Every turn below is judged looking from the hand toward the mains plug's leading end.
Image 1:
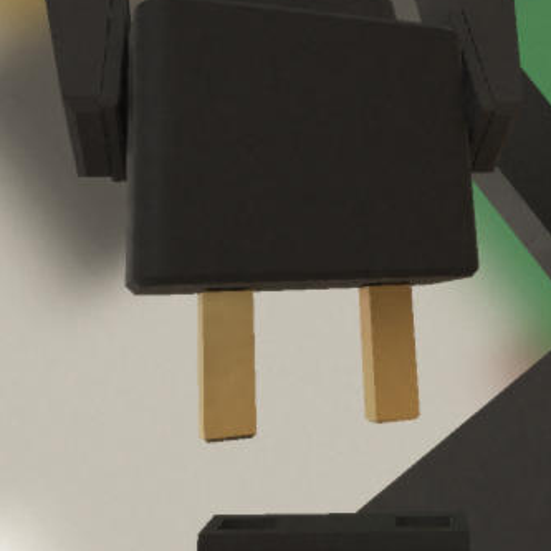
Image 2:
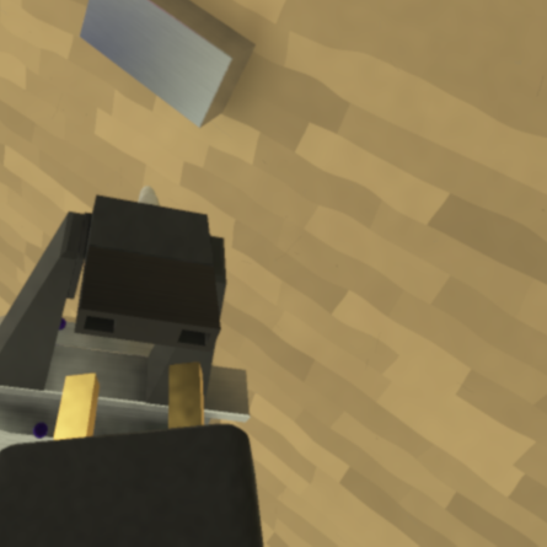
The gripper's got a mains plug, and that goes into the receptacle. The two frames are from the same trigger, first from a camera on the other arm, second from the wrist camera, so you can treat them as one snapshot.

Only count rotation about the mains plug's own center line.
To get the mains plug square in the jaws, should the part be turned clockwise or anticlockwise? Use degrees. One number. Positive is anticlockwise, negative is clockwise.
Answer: -10
